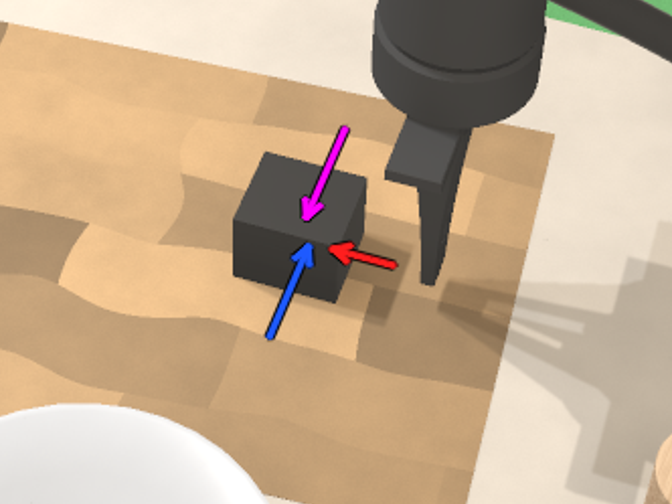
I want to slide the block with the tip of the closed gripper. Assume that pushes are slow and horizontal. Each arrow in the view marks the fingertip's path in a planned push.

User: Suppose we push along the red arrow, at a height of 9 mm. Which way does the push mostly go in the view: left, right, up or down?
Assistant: left

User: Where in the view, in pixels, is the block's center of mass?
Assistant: (300, 227)

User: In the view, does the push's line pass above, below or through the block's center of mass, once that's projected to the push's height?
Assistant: Through it

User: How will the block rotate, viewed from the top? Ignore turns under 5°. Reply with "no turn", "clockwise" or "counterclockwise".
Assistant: no turn
